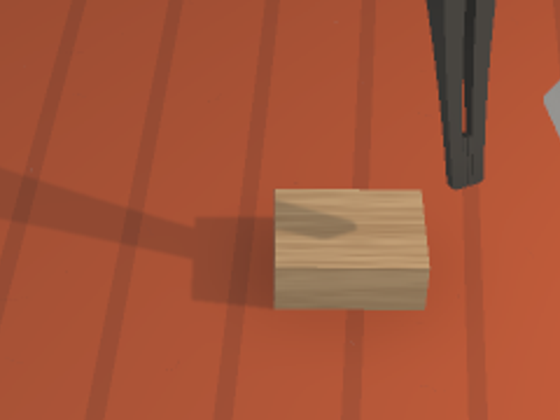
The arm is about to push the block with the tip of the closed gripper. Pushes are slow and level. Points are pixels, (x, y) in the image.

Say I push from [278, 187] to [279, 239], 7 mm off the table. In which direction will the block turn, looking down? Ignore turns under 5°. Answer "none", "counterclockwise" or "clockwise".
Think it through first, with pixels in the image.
In the image, it goes mostly down.
The center of mass is at [348, 248]. Projected to the push's height, it's at [348, 258].
The push's line passes left of the center of mass.
Pushing down, left of the center of mass, turns it counterclockwise.
Answer: counterclockwise
